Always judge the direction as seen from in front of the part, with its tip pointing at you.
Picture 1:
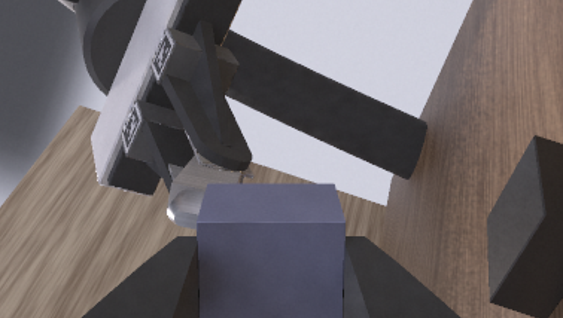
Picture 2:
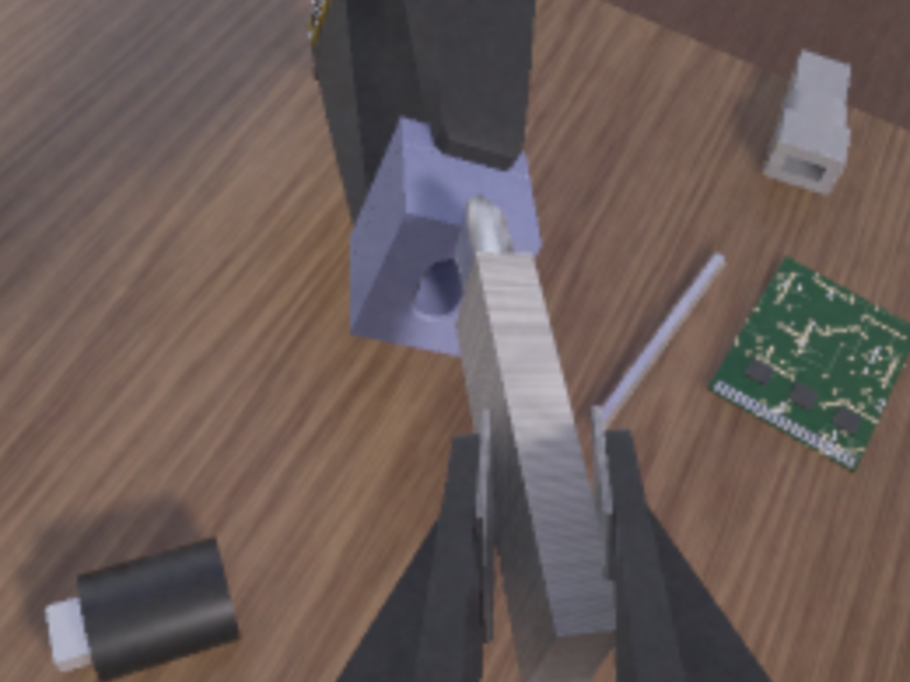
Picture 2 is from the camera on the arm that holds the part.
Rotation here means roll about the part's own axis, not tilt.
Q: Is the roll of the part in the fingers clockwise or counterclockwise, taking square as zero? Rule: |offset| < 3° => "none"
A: counterclockwise

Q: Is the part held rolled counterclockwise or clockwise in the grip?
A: counterclockwise
